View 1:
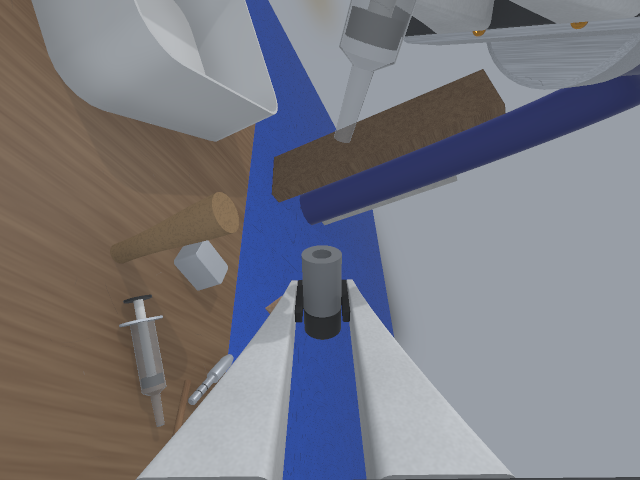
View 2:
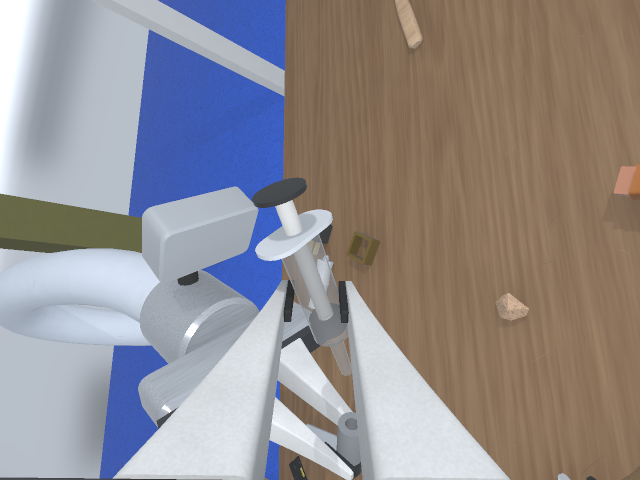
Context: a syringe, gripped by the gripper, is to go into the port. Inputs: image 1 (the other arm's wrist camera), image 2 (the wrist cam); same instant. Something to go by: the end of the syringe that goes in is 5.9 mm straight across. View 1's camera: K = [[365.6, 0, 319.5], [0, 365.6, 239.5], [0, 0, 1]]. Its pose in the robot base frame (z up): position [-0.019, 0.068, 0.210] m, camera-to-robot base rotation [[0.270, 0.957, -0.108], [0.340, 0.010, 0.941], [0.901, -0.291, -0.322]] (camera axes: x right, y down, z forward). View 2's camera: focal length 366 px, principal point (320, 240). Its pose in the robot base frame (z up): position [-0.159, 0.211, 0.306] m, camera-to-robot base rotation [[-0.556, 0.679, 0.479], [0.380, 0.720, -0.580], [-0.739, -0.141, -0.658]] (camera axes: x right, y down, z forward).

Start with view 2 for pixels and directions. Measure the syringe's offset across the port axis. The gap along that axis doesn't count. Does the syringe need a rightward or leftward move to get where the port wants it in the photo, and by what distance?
Rightward, 3.8 mm
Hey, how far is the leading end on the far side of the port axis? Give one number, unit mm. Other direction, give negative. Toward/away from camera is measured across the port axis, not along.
-4.8
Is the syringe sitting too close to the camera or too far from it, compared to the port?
Too close
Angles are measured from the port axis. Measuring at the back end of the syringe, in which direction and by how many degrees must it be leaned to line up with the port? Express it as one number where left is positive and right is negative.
-17°
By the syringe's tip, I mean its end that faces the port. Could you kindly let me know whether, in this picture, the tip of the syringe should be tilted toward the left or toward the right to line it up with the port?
The tip should be tilted toward the left.
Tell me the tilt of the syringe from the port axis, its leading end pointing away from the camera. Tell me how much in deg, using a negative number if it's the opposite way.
+7
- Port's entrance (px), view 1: (321, 254)
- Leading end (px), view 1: (341, 139)
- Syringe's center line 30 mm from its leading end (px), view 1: (377, 19)
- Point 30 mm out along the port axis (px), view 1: (320, 162)
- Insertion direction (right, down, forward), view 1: [0.01, 0.91, 0.42]
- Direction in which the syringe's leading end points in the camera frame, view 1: [-0.25, 0.79, 0.56]
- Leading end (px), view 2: (347, 371)
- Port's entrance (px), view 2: (352, 424)
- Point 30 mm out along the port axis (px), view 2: (355, 375)
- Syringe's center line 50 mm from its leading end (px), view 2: (310, 274)
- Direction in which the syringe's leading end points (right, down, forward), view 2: [0.29, 0.84, 0.46]
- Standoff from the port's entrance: 36.4 mm
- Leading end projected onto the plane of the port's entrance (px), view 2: (343, 432)
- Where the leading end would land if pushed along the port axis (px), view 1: (340, 254)
